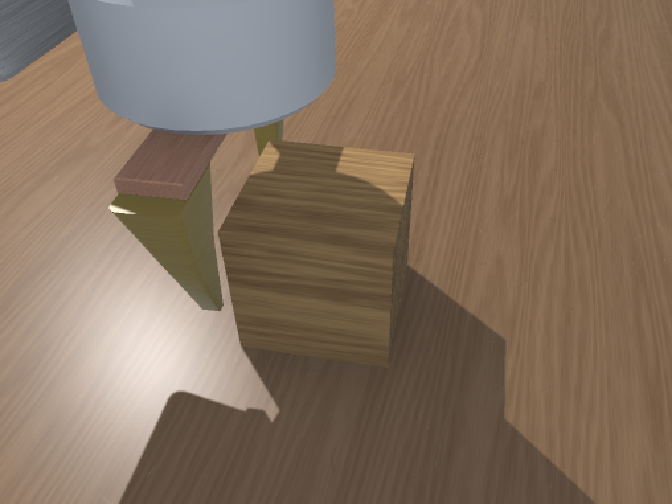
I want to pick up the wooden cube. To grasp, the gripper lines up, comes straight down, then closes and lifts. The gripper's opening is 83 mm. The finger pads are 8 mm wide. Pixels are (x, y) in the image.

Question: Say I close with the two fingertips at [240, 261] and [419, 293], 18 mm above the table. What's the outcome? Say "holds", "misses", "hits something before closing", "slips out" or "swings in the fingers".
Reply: holds
